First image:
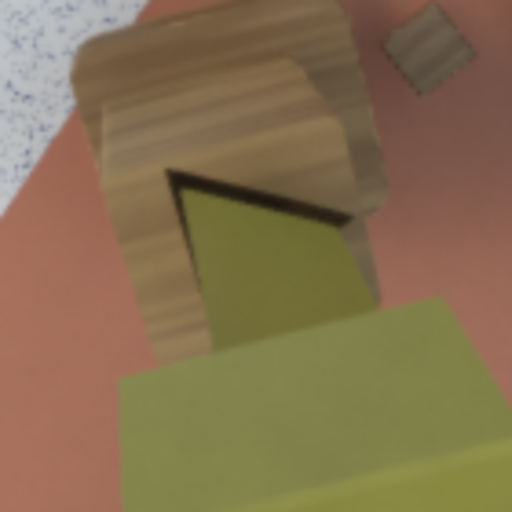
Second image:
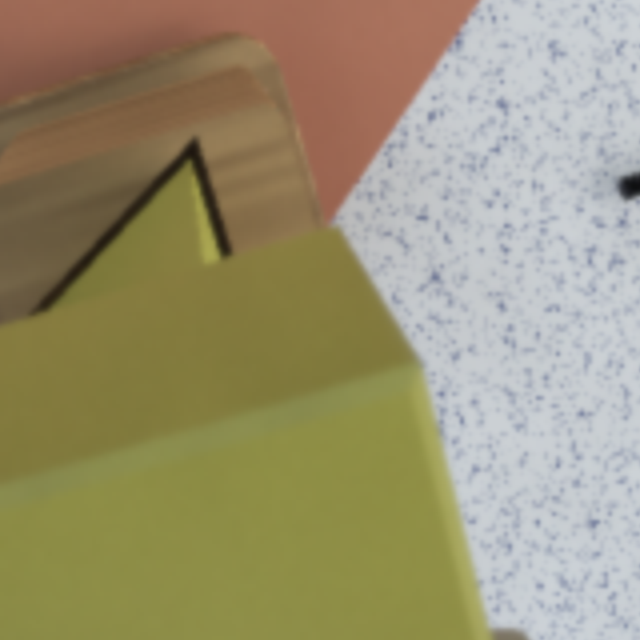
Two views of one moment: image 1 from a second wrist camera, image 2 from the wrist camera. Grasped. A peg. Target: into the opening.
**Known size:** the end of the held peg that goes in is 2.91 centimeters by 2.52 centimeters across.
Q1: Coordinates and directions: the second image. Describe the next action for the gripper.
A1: It's lined up and straight, so push it straight in.
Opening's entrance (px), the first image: [245, 243]
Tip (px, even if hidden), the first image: [245, 248]
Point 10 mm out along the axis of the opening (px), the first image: [251, 261]
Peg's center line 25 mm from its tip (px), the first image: [261, 296]
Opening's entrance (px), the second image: [162, 282]
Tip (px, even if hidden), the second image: [161, 278]
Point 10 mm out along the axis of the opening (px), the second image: [162, 300]
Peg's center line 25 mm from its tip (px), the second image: [162, 326]
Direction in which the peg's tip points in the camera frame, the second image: [0.00, -0.25, 0.97]
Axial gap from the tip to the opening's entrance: 0 mm
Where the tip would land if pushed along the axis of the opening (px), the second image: [161, 277]
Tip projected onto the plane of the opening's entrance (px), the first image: [245, 247]
